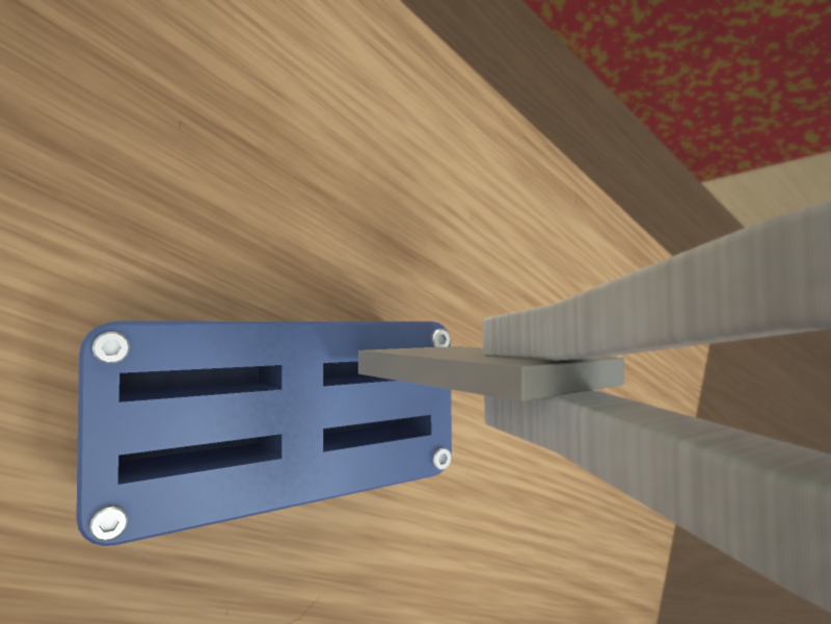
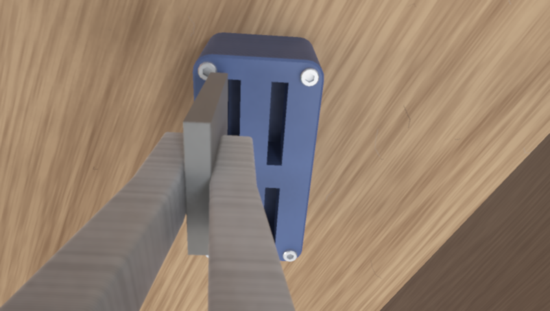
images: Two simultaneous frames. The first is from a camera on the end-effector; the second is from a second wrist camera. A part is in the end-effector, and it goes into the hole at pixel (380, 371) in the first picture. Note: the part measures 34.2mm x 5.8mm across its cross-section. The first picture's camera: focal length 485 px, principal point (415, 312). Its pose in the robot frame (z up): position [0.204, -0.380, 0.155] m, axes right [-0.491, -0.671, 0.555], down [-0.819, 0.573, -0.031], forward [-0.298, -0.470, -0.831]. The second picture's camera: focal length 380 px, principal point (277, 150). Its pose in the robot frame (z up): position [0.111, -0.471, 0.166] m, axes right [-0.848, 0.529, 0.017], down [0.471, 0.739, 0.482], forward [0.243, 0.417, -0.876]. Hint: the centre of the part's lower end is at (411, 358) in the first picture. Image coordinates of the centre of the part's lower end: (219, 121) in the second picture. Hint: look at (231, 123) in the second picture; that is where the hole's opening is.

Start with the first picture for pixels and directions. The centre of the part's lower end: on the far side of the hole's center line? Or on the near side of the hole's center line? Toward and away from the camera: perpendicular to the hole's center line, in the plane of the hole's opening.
far side

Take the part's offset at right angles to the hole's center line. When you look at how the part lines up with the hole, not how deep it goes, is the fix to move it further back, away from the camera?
No

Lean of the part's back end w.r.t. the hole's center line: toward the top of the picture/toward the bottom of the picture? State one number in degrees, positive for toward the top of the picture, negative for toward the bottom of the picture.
-1

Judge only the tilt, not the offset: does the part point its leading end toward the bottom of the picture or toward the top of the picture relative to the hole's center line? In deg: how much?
up, 1°

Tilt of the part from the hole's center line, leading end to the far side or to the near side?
near side

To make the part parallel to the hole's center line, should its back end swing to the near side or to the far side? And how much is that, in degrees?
near side, 6°

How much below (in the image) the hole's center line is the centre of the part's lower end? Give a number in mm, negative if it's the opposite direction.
-4.3

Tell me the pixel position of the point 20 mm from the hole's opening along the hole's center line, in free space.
(421, 376)

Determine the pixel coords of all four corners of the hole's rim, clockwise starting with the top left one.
(323, 362), (430, 357), (430, 378), (323, 386)

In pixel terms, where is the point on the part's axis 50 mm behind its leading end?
(576, 376)

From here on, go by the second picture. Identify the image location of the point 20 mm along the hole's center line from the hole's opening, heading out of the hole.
(226, 149)

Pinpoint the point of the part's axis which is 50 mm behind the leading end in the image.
(198, 192)

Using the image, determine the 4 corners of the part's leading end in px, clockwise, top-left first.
(210, 72), (228, 73), (227, 166), (211, 165)

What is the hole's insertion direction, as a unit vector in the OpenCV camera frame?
[-0.02, -0.48, 0.88]

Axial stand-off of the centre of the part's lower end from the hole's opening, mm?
8.6 mm

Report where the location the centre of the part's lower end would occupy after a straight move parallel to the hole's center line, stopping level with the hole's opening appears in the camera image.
(222, 111)

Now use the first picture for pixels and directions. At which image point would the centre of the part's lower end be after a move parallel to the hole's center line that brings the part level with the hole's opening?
(394, 357)

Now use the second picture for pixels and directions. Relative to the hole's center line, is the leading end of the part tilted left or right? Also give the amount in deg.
0°

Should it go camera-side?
No.

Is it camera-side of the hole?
Yes.
